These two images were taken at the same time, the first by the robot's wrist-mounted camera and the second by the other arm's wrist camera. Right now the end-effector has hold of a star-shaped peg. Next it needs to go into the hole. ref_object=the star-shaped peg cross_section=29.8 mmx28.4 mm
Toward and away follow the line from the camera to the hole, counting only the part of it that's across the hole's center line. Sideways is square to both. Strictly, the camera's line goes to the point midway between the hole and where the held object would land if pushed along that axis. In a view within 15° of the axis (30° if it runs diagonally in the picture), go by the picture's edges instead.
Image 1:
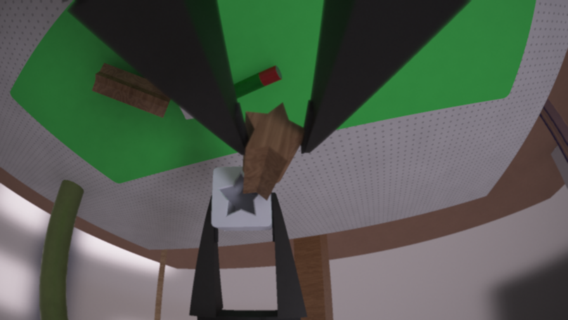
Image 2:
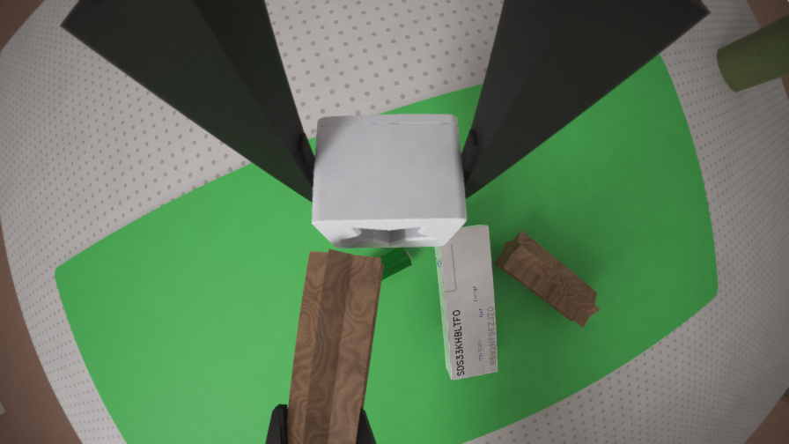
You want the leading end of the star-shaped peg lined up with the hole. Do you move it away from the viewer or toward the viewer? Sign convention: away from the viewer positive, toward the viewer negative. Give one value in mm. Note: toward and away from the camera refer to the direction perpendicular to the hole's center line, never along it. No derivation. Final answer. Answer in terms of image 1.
-2.3
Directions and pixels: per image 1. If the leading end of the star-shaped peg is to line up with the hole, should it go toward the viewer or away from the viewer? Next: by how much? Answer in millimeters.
Toward, 2.3 mm
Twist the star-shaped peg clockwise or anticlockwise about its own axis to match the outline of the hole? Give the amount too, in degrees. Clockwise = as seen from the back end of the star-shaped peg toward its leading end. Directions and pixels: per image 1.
Anticlockwise, 17°
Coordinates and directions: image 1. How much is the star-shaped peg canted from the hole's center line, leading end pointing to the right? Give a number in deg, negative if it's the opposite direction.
-8
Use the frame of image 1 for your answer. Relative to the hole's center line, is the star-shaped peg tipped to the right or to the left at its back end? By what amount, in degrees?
Right, 8°
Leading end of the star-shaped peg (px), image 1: (259, 181)
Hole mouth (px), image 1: (240, 195)
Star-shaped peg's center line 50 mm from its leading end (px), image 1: (266, 156)
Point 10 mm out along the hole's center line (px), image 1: (238, 192)
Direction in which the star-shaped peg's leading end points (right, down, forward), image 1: [-0.16, 0.34, 0.93]
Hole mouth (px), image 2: (389, 236)
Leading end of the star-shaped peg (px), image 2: (349, 256)
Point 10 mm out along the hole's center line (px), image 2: (390, 265)
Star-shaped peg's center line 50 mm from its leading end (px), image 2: (330, 386)
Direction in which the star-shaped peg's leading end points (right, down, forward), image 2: [0.14, -0.97, 0.20]
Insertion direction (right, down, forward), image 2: [-0.02, -0.98, 0.20]
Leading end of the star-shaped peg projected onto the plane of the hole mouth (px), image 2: (349, 242)
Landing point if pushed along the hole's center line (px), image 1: (260, 183)
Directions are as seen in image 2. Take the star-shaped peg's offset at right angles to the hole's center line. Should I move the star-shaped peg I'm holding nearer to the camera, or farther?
I should move it nearer.
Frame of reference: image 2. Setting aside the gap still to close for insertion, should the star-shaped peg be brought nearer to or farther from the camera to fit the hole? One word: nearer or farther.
nearer
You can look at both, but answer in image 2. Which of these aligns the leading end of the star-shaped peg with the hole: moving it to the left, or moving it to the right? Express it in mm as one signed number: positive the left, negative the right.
-14.6
